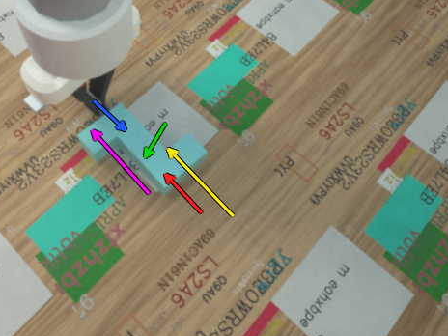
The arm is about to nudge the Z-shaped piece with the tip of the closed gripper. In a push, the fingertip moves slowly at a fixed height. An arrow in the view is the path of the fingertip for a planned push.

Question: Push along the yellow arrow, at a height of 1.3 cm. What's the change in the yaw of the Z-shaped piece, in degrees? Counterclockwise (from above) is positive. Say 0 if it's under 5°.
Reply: 13
